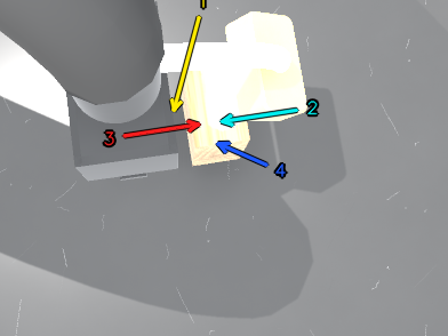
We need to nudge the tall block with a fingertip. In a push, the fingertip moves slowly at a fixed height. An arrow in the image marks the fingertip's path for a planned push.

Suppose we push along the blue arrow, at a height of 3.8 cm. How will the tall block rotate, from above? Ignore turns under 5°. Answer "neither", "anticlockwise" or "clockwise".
clockwise
